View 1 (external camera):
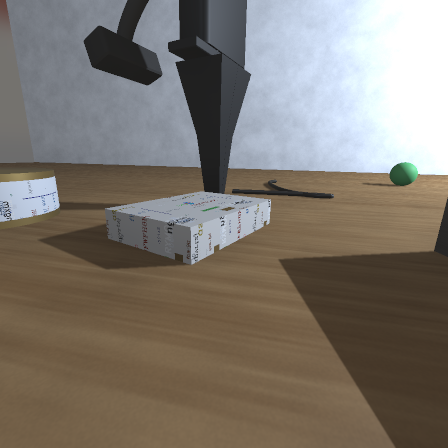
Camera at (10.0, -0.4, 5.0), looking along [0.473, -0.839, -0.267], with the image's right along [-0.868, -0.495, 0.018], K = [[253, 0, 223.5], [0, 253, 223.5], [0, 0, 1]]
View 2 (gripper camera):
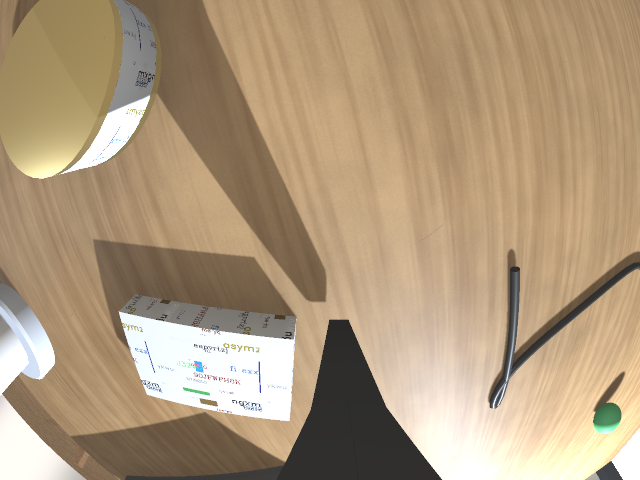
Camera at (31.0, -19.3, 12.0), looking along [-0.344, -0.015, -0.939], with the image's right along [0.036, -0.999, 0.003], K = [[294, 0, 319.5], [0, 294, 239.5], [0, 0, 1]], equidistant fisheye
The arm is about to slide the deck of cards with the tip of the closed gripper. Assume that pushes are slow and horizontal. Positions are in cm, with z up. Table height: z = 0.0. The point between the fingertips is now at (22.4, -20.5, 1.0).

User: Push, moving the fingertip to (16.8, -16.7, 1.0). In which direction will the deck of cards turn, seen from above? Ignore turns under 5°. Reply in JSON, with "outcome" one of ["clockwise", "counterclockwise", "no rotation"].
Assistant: {"outcome": "clockwise"}
